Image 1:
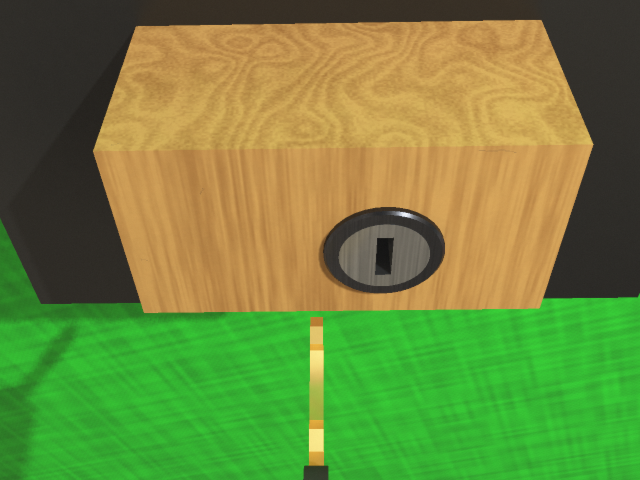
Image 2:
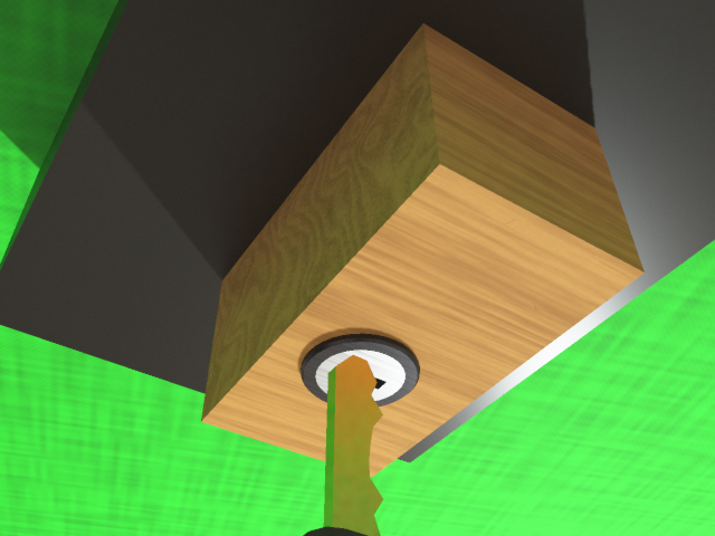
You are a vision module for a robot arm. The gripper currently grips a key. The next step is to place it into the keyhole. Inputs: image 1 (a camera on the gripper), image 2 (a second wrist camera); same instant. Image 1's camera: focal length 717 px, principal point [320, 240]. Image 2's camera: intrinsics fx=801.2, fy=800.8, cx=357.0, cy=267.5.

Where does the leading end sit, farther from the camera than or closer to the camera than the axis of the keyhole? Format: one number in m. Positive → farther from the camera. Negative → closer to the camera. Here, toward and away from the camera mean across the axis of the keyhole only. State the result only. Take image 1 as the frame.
0.0070
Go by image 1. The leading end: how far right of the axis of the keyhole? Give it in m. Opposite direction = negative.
-0.0104
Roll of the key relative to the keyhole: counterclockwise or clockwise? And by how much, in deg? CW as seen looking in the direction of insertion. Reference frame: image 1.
clockwise, 1°
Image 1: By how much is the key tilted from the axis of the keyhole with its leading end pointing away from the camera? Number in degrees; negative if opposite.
0
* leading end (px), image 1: [316, 321]
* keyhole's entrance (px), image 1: [384, 256]
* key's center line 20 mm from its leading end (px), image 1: [316, 443]
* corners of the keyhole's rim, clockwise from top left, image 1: [377, 237], [393, 237], [390, 274], [375, 274]
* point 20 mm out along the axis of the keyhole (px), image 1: [393, 370]
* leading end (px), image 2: [356, 360]
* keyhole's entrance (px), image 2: [360, 377]
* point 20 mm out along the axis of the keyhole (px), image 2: [361, 498]
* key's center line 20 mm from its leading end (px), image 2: [356, 497]
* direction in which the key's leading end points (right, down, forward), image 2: [0.00, -0.73, 0.69]
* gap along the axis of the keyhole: 0.0063 m
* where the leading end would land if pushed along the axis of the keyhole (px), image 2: [356, 324]
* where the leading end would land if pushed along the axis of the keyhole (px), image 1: [316, 289]
